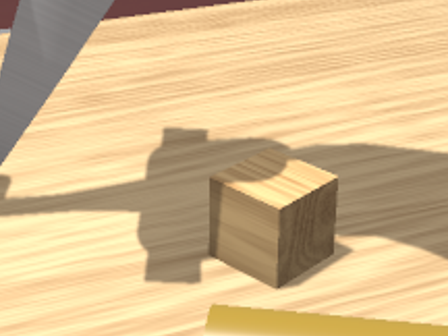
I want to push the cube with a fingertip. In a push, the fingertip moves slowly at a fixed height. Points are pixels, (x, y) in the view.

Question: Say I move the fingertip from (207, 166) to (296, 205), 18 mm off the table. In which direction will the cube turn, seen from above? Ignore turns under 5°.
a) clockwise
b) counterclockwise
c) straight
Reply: a
